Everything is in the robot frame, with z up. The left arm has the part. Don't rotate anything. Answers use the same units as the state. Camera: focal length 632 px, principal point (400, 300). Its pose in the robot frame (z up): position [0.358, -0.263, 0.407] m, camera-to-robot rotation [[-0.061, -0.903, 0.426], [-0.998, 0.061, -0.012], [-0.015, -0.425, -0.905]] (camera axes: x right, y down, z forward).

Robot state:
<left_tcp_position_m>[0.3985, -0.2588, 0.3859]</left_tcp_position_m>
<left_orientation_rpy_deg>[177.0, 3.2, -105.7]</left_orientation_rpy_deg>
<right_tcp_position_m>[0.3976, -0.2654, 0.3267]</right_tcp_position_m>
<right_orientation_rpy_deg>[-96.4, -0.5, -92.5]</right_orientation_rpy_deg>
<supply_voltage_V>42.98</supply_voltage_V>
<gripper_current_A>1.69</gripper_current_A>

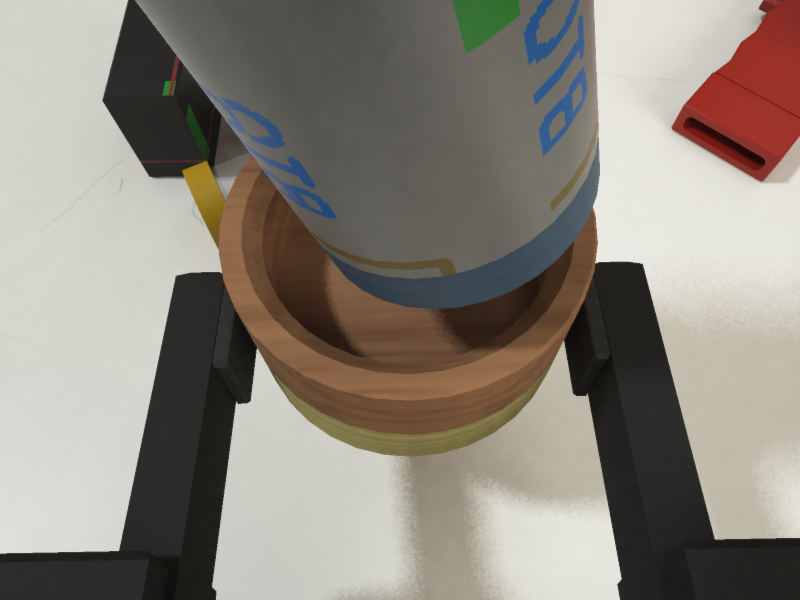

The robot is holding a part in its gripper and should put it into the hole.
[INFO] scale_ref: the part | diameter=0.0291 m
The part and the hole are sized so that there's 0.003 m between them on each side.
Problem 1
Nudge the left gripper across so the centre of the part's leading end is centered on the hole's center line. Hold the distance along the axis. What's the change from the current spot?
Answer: [0.0028, 0.0050, -0.0002]
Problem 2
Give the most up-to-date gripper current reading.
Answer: 1.69 A
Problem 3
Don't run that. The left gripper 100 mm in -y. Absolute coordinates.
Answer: [0.3985, -0.3588, 0.3859]
